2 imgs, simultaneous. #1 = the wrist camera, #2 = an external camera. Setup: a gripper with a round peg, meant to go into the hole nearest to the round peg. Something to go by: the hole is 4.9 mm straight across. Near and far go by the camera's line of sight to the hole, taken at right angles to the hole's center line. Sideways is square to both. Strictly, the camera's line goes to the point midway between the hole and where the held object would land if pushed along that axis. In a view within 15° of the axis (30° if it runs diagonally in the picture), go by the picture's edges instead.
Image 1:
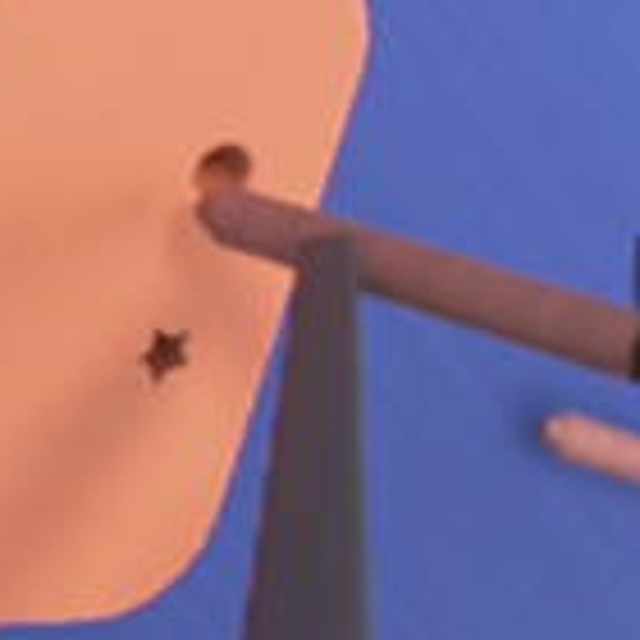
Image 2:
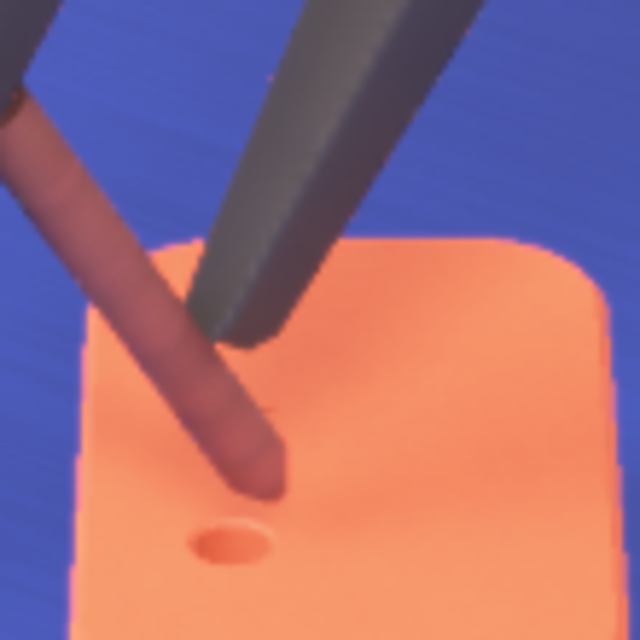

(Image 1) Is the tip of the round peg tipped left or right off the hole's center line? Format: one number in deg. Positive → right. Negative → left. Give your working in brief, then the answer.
Tip at (200, 206)
30 mm back along its center line: (558, 322)
If it were straight, that would be at (396, 437)
The difference has a component of 201.8 px right
At about 15.65 px/mm, that's 201.8 / 15.65 = 12.9 mm
Its tail end leans asin(12.9 / 30) = 25° that way, so its tip points left
Answer: -25
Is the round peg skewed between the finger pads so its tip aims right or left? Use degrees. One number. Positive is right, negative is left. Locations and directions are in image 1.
-57
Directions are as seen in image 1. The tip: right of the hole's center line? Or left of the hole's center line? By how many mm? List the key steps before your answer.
Tip at (200, 206), hole at (222, 175)
Gap along the axis ≈ 2.6 mm
Pushed straight in, it lands at (186, 190)
Its miss has a component of 37.4 px left
Scale that way ≈ 13.41 px/mm
Offset = 37.4 / 13.41 = 2.8 mm
Answer: left, 2.8 mm
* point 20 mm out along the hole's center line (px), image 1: (345, 312)
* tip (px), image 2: (276, 492)
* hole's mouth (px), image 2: (232, 541)
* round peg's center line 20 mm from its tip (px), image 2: (123, 284)
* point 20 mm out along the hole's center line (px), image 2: (227, 261)
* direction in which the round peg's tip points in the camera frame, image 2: [0.47, 0.65, 0.59]
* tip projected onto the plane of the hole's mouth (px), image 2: (277, 528)
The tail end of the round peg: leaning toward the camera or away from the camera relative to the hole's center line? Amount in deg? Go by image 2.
toward, 13 degrees
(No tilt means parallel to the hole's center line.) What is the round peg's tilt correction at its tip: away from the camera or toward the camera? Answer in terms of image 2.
The tip needs 13° toward the camera.
